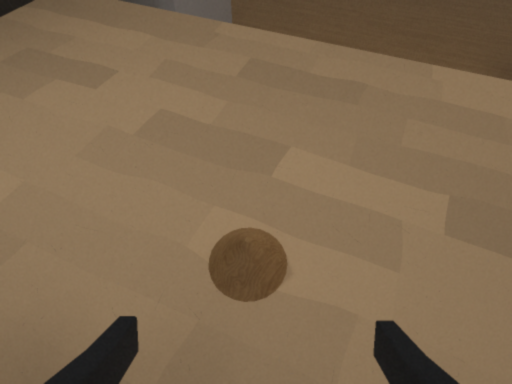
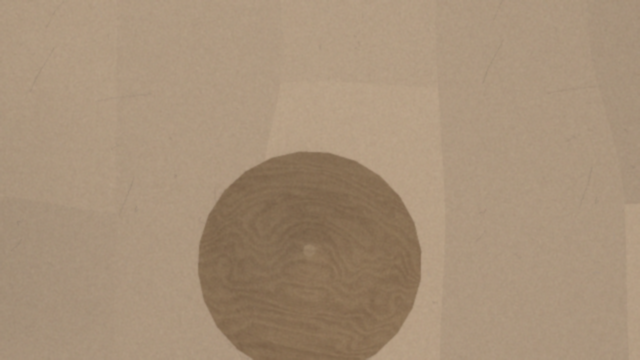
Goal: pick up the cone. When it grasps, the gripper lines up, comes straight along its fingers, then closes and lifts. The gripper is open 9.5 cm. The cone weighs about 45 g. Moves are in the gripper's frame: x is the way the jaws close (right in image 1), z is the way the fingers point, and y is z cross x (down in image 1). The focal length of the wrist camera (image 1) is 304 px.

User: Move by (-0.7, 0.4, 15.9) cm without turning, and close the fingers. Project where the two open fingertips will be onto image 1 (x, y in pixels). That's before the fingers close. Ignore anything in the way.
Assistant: (198, 233) and (301, 234)

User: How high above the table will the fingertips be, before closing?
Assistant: 3.4 cm

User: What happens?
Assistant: It slips out of the fingers as they lift.
